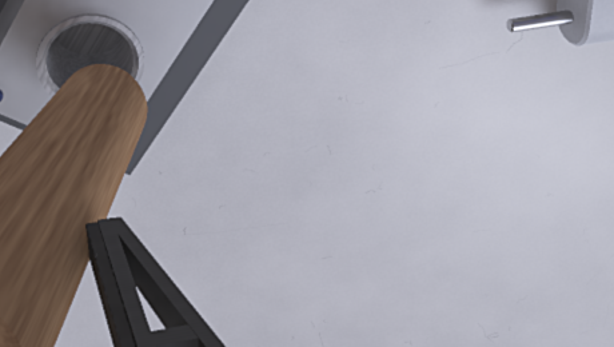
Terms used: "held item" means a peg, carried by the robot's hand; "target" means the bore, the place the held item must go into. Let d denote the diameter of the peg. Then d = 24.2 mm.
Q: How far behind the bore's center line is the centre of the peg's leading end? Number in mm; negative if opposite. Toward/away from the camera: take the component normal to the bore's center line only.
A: 5
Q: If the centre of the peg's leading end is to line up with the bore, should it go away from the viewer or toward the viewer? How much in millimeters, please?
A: toward, 5 mm
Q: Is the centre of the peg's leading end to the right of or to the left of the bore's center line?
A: right
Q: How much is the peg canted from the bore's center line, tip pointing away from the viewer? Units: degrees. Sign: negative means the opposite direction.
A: 17
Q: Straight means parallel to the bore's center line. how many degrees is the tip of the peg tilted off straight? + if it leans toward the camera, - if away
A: -17°
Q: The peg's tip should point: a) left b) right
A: a
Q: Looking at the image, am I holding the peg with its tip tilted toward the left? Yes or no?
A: No
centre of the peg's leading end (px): [102, 107]
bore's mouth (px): [90, 64]
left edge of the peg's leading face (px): [59, 107]
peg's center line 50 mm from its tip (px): [61, 173]
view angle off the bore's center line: 30°
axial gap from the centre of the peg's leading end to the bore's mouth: 15 mm
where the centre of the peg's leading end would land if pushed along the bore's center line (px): [100, 79]
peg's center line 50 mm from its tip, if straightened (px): [112, 235]
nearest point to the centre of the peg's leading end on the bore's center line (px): [91, 92]
